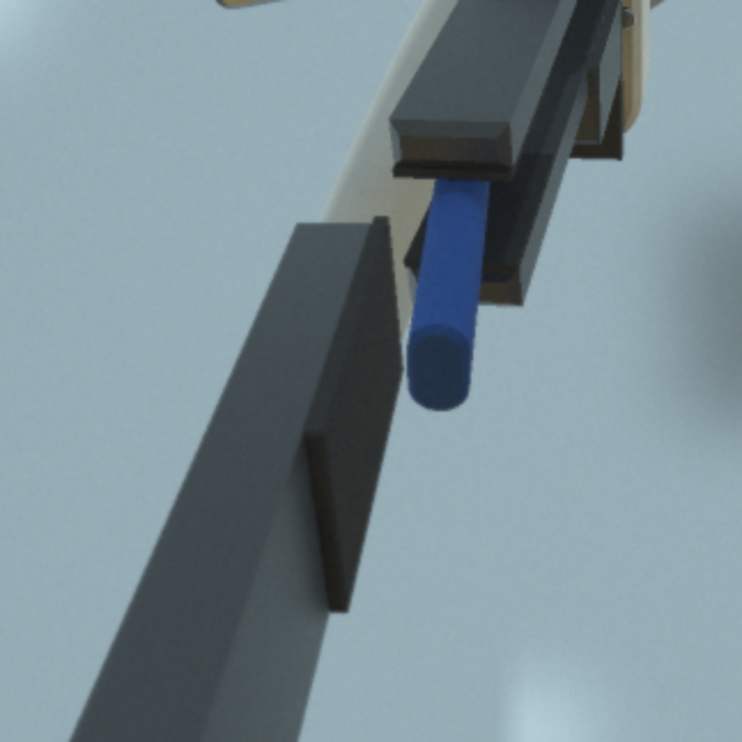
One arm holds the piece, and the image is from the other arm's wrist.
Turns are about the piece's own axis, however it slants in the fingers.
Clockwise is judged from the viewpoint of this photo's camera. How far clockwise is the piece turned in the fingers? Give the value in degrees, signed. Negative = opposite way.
5
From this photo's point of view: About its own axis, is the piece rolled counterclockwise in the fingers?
no
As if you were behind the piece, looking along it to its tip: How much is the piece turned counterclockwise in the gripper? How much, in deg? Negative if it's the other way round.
5
